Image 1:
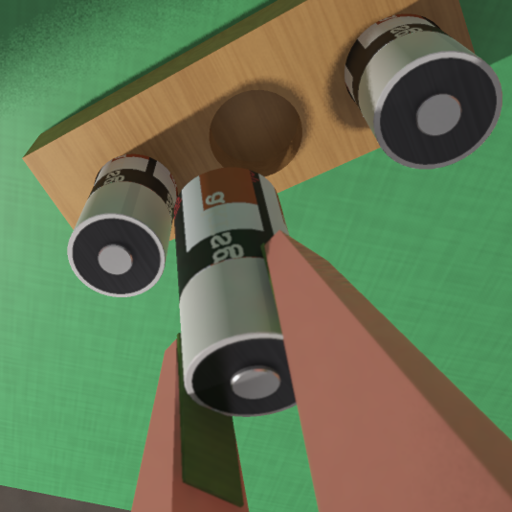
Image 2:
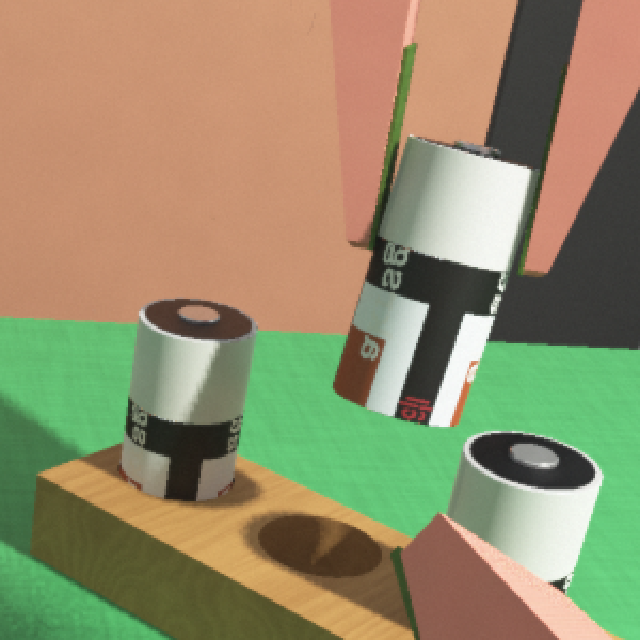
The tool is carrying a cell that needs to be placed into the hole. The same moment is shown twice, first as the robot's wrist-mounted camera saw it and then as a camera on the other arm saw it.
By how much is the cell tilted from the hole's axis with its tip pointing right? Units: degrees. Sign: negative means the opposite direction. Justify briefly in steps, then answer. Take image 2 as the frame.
Tip at [394, 405]
50 mm back along its center line: [475, 152]
If it were straight, that would be at [450, 154]
The difference has a component of 25.2 px right
At about 5.5 px/mm, that's 25.2 / 5.5 = 4.6 mm
Its back end leans asin(4.6 / 50) = 5° that way, so its tip points left
So: -5

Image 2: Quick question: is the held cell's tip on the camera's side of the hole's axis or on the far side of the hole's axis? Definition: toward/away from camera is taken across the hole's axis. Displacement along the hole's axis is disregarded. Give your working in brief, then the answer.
Image 2: tip at [394, 405], hole at [320, 545]
Image 1: tip at [226, 210], hole at [255, 135]
Let g be the gap along the axis, d the offset away from image 2's camera, and s the offset to the right in image 2
s ≈ 8.9 mm
In image 2 it looks 30.1 mm out along the axis: 0.88 g + 0.47 d - 0.01 s = 30.1
In image 1 it looks -8.6 mm across the axis (right is positive): 0.77 d - 0.64 s = -8.6
Solving: g = 36.3 mm, d = -3.8 mm
So: Camera's side

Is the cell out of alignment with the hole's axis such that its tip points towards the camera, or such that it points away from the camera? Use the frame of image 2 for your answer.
Towards
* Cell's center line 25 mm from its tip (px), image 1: [238, 282]
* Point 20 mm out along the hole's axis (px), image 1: [257, 163]
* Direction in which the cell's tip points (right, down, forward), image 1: [-0.02, -0.68, 0.73]
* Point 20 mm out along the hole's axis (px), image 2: [337, 461]
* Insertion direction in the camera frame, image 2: [-0.11, 0.85, 0.52]
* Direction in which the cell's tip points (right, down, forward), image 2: [-0.24, 0.90, 0.36]
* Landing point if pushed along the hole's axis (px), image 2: [359, 562]
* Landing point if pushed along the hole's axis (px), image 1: [227, 153]

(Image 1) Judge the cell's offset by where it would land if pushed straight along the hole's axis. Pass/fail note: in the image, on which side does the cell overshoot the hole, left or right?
Left

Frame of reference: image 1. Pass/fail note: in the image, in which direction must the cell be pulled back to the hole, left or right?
Right
